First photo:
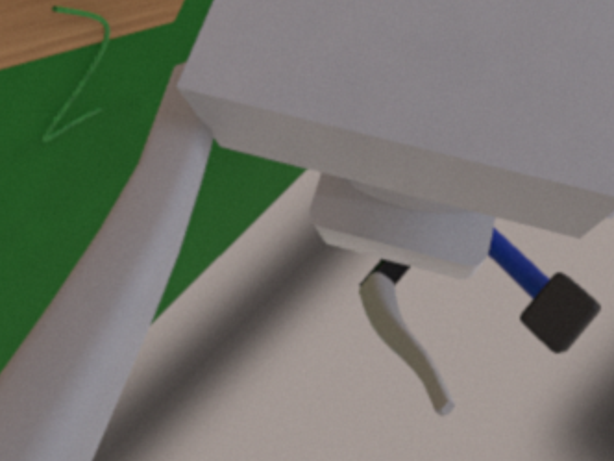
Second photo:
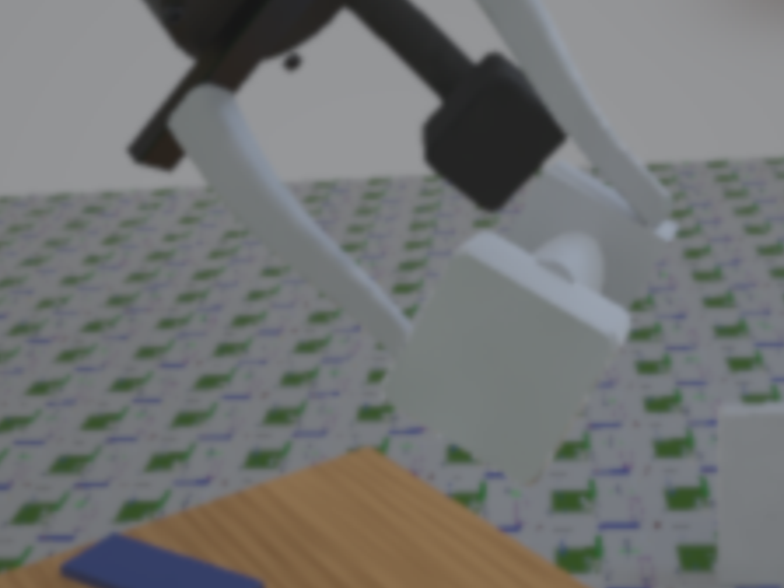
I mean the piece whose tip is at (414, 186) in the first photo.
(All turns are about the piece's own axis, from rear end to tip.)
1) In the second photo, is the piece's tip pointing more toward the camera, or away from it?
toward

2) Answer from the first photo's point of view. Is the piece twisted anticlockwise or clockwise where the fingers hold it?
clockwise

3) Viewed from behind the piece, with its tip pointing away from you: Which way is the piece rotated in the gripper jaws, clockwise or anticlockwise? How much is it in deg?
clockwise, 14.6 degrees

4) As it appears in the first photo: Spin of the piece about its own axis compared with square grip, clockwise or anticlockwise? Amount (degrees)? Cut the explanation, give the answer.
clockwise, 14.6 degrees

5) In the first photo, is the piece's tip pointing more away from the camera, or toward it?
away

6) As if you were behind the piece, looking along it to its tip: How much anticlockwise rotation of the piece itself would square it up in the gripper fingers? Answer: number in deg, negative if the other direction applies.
+14.6
